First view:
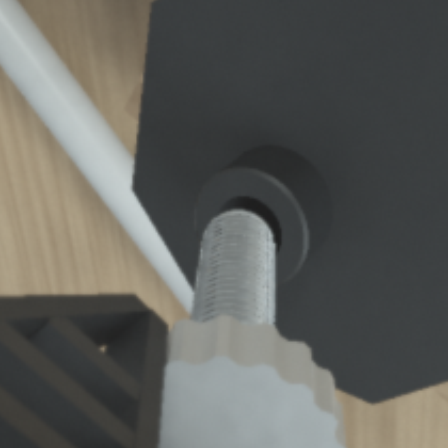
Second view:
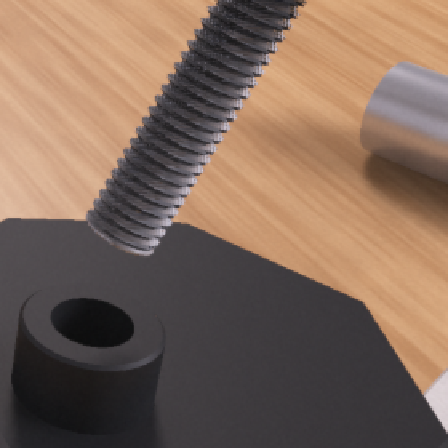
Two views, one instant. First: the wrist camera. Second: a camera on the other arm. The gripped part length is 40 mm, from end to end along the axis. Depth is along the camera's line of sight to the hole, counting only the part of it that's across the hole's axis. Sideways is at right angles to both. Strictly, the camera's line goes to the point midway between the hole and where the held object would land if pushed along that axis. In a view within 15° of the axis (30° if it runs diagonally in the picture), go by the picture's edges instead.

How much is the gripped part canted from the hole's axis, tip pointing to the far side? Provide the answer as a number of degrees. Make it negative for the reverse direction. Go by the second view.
-11
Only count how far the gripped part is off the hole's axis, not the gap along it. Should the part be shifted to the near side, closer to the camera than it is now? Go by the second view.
Yes
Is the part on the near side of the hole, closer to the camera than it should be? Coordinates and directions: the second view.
No
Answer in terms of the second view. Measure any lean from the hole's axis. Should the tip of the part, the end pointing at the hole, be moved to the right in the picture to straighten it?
Yes
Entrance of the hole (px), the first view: (248, 231)
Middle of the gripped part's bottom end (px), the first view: (238, 243)
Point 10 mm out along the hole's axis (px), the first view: (212, 264)
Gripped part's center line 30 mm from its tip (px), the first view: (226, 391)
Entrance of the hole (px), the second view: (92, 322)
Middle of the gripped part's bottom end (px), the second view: (118, 235)
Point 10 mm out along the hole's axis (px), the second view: (104, 242)
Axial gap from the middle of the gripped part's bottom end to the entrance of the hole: 8.9 mm
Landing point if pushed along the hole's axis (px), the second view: (106, 304)
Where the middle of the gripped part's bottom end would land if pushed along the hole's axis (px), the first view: (270, 214)
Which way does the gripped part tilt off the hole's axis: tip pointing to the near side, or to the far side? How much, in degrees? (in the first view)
Far side, 16°
